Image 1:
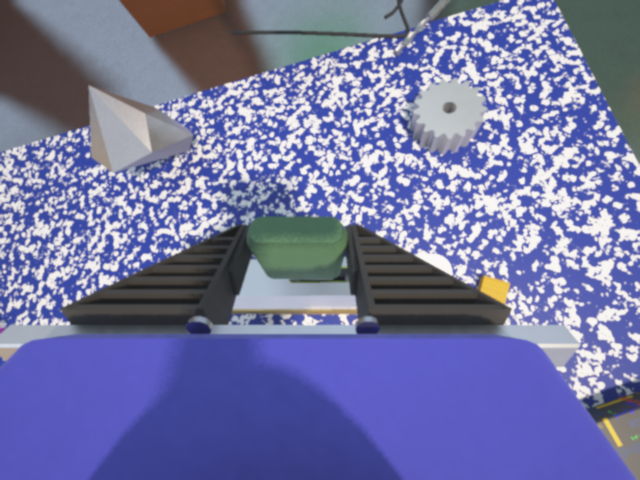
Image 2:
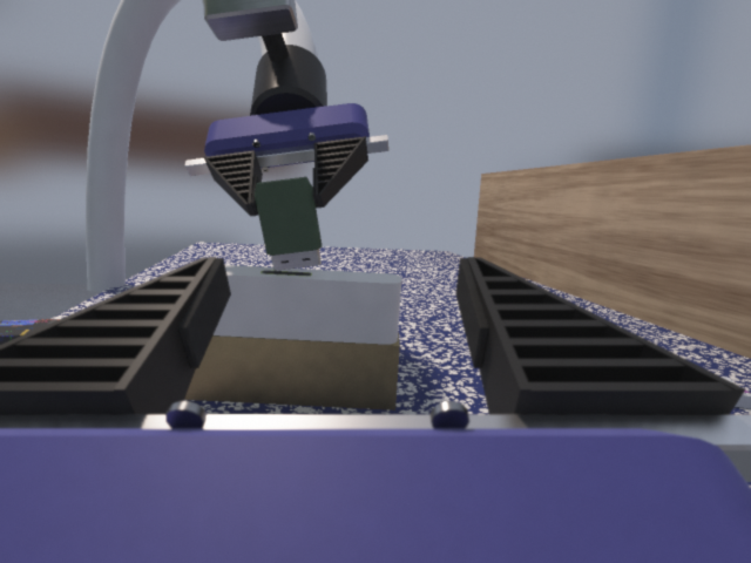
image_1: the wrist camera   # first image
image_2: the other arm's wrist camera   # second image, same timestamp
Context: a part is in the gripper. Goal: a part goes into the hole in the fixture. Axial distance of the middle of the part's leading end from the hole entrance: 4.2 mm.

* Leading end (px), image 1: (304, 273)
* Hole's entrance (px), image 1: (319, 274)
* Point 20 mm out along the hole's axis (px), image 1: (311, 262)
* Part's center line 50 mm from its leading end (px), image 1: (296, 230)
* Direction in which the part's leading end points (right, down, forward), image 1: [0.00, 0.38, 0.93]
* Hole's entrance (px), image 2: (286, 273)
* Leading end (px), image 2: (297, 266)
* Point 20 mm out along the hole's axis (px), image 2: (286, 240)
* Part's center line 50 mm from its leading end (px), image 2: (282, 182)
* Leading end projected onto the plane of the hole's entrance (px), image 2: (297, 273)
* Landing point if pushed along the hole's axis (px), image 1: (306, 276)
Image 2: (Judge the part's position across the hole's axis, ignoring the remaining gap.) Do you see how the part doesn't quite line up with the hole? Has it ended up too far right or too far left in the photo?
It's ended up too far right.
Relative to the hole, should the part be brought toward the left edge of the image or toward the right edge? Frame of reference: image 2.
It should be brought toward the left edge.
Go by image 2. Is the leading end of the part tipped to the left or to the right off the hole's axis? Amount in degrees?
Right, 10°
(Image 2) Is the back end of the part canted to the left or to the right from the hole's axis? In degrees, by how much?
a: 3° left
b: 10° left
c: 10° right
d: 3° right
b
